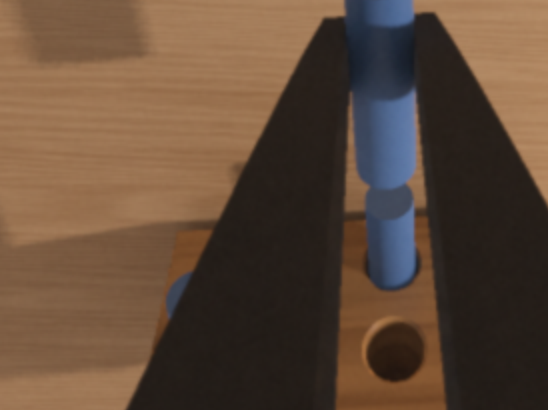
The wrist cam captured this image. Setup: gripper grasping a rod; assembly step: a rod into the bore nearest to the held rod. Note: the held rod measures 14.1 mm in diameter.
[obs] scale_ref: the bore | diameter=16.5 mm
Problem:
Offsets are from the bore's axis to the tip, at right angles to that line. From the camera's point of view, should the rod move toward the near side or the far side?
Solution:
Toward the near side.
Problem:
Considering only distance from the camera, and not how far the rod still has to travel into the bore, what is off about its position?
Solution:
It is too far from the camera
